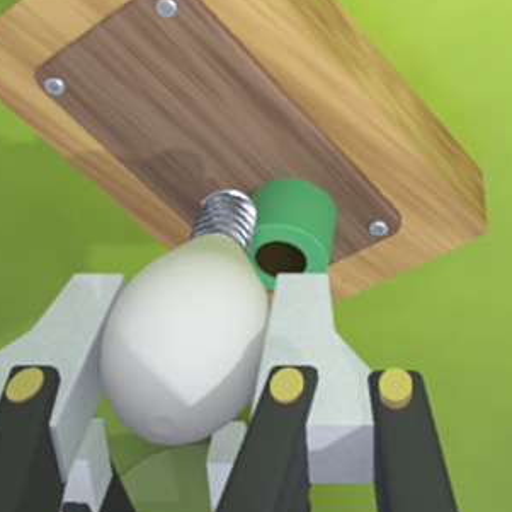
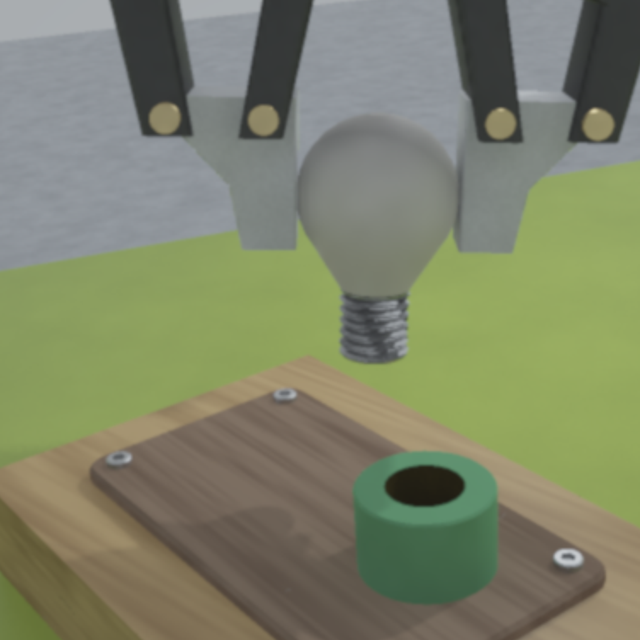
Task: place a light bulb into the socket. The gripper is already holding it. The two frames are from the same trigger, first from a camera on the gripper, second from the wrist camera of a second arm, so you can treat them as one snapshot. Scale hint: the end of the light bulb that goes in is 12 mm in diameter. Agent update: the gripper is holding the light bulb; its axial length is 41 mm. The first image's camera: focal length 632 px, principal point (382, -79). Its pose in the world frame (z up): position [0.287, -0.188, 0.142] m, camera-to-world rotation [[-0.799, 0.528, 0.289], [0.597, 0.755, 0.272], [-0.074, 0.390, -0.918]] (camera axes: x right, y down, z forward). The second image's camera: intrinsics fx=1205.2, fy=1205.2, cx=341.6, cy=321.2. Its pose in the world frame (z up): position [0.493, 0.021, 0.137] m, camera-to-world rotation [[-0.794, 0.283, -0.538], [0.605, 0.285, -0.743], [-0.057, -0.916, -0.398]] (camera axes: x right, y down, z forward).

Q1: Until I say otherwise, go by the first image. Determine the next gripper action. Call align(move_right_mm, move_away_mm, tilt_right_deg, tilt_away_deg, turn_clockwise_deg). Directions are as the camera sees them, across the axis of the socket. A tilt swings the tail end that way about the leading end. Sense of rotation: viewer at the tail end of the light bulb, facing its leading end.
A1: align(13.9, 23.4, -3, 6, 0)
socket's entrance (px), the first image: (280, 260)
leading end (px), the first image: (229, 211)
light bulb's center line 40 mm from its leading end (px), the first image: (165, 419)
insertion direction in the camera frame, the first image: [0.07, -0.39, 0.92]
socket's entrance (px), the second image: (424, 485)
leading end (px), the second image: (373, 353)
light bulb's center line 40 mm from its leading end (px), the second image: (379, 118)
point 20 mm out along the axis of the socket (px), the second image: (420, 368)
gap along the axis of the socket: 1.1 cm
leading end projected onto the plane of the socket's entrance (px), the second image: (375, 408)
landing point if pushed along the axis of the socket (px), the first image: (243, 172)
